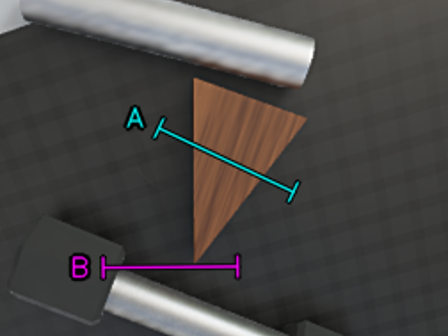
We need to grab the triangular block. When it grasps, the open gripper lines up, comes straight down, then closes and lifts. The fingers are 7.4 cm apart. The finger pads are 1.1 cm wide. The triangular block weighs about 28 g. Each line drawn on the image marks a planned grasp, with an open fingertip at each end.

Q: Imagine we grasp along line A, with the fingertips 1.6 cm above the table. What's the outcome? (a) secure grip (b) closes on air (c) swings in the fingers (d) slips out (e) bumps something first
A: a
